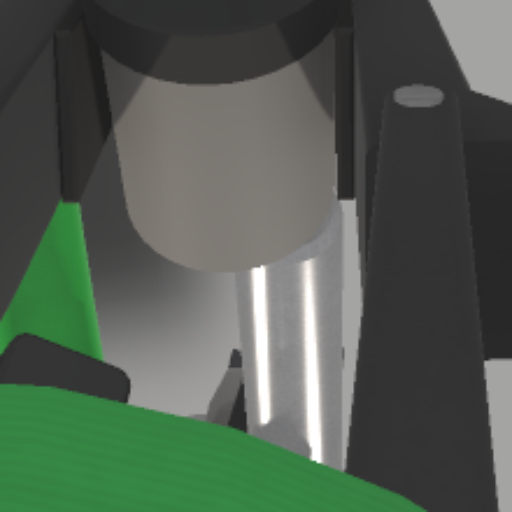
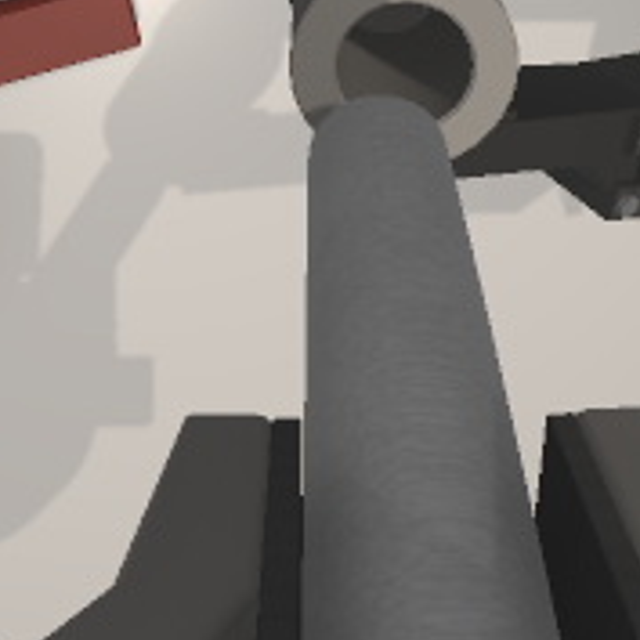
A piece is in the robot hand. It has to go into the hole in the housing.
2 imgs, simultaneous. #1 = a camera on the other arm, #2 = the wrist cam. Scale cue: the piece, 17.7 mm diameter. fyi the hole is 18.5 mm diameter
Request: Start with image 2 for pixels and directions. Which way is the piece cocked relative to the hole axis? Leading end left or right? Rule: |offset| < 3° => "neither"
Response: neither
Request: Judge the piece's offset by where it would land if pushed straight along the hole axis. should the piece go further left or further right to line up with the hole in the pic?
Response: further right
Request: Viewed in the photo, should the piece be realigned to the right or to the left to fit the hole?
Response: Right
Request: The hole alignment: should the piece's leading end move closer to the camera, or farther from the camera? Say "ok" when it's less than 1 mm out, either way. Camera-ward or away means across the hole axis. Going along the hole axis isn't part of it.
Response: closer
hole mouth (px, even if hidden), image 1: (230, 185)
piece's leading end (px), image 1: (286, 209)
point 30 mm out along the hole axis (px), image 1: (240, 301)
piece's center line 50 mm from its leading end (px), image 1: (293, 382)
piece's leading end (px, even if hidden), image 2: (377, 153)
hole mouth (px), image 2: (405, 68)
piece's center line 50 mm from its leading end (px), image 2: (406, 418)
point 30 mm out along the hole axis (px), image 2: (427, 176)
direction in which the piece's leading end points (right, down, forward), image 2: [0.00, -0.47, 0.88]
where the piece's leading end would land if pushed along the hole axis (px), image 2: (373, 119)
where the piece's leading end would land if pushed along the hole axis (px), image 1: (284, 168)
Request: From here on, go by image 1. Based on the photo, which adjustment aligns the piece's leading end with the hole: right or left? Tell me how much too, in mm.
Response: left, 8.2 mm
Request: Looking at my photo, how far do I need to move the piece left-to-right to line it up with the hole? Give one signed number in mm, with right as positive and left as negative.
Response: -8.2 mm
